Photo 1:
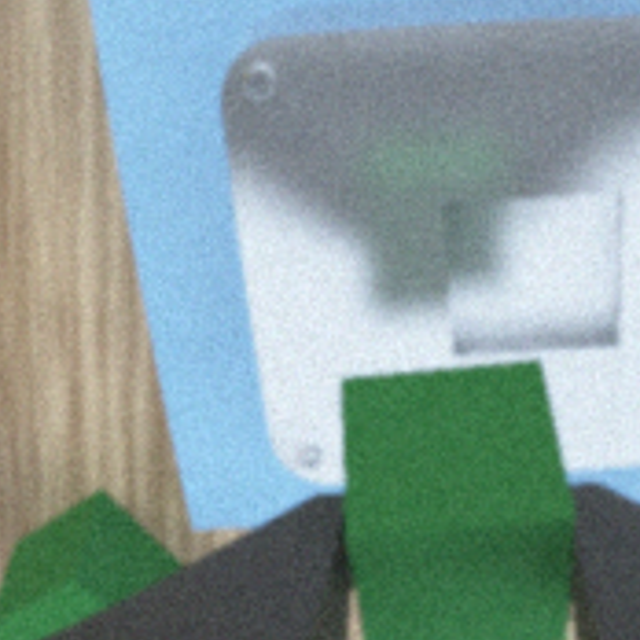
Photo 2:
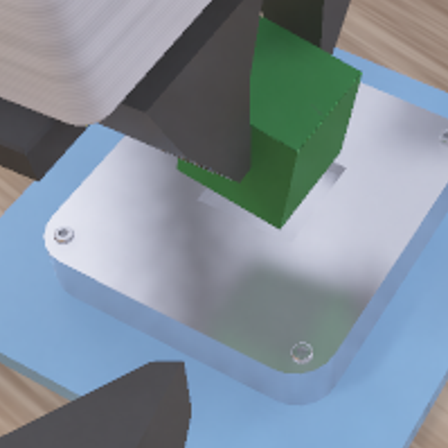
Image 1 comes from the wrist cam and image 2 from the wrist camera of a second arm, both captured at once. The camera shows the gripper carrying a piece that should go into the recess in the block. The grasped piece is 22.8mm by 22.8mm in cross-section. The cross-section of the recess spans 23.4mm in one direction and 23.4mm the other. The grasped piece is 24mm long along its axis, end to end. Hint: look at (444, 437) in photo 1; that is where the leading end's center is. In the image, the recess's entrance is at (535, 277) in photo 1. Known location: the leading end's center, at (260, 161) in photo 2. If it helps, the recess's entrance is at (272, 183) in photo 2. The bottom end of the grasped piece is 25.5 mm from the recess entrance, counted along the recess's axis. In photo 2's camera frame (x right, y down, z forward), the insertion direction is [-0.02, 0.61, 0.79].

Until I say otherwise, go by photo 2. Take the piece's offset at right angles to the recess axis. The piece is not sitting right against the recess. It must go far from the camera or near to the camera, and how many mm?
Far from the camera, by 14.9 mm.
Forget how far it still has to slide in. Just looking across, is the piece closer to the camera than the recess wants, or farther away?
closer
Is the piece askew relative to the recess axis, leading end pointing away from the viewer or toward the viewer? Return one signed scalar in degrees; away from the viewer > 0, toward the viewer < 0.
3
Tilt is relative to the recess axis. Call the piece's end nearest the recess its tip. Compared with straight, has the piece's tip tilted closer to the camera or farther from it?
Farther from the camera.
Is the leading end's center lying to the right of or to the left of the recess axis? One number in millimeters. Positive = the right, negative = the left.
-2.1
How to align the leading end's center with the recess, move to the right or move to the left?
right
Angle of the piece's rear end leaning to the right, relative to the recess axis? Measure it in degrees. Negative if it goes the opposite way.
10
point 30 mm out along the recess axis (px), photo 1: (560, 403)
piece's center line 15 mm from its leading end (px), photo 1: (456, 534)
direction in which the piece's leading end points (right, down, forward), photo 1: [-0.08, -0.66, 0.75]
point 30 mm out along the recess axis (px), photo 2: (264, 87)
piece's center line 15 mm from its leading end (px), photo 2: (270, 111)
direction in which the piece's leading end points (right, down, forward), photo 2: [-0.20, 0.57, 0.80]
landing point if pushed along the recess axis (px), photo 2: (268, 239)
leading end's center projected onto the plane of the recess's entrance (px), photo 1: (439, 328)
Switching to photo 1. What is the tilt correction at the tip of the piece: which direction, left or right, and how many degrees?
Right, 2°
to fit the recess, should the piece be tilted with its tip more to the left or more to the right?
right
